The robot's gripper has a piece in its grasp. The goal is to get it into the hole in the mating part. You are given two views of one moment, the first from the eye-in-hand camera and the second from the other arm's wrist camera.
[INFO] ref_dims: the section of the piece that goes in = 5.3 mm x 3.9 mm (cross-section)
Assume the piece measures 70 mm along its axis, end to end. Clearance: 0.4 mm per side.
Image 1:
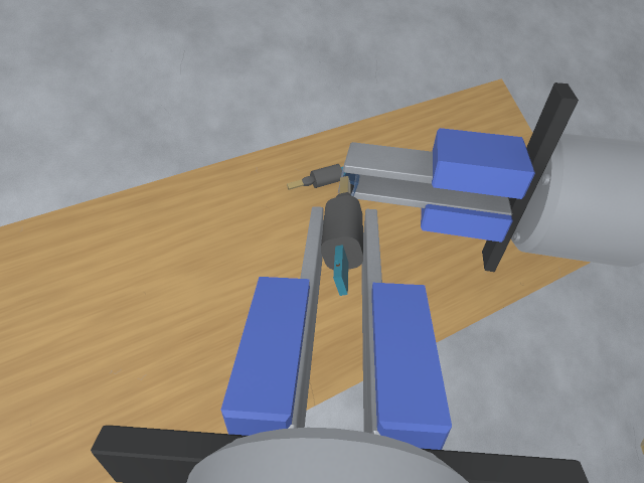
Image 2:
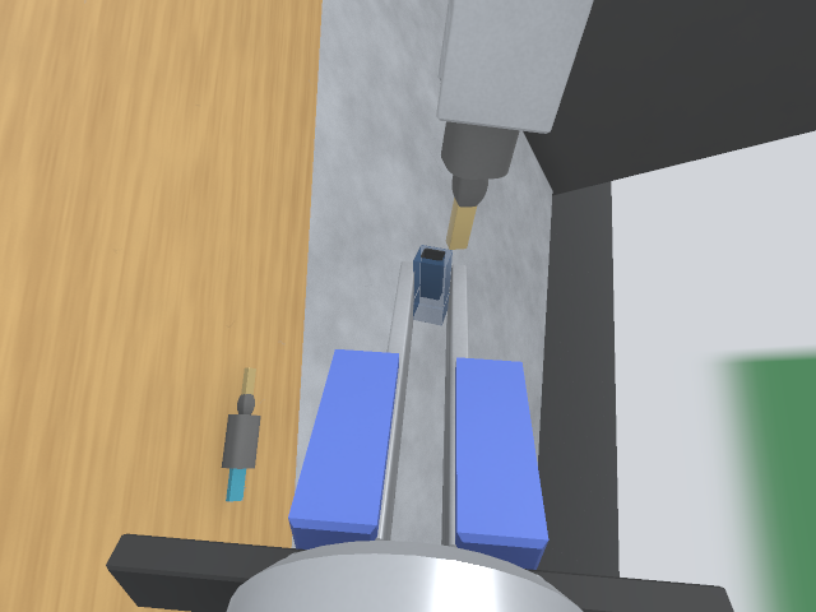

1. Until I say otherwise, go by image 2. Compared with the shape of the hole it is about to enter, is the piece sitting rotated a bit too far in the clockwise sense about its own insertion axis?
No

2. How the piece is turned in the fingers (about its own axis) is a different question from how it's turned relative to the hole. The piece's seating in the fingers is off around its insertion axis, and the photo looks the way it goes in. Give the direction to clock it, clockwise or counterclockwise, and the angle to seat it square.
clockwise, 16°

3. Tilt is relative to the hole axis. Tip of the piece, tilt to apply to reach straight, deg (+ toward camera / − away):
4°

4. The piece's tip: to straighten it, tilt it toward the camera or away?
Toward, by 4°.

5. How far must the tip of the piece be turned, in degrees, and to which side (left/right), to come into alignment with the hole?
6 degrees, right

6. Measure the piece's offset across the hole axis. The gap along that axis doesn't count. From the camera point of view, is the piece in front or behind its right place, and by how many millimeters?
Behind, 1 mm

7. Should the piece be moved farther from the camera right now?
No

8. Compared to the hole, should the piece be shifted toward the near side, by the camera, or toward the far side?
Toward the near side, 1 mm.

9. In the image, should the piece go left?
Yes

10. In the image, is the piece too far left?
No

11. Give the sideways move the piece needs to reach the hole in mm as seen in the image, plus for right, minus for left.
-6 mm
